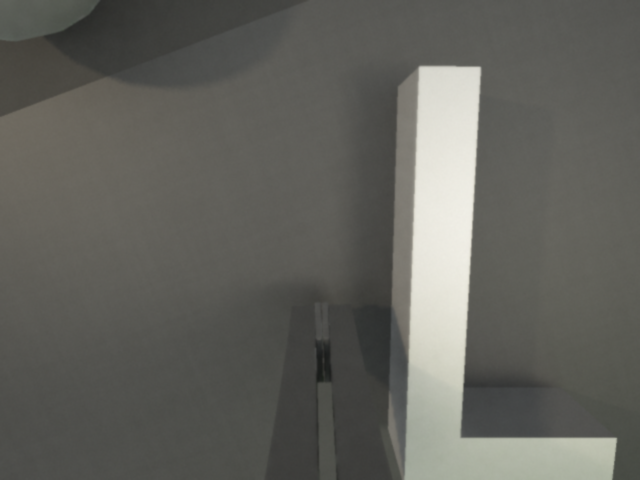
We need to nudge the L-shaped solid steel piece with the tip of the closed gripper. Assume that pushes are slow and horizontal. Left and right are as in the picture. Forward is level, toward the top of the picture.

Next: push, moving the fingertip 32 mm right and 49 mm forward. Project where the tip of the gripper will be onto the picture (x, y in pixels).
[433, 158]

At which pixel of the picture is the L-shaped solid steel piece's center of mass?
[451, 323]

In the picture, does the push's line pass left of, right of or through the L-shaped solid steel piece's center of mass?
Left of it

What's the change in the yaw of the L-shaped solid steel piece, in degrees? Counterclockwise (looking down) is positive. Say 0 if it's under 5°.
-15

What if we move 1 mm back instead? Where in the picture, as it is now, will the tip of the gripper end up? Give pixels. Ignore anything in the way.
[322, 325]
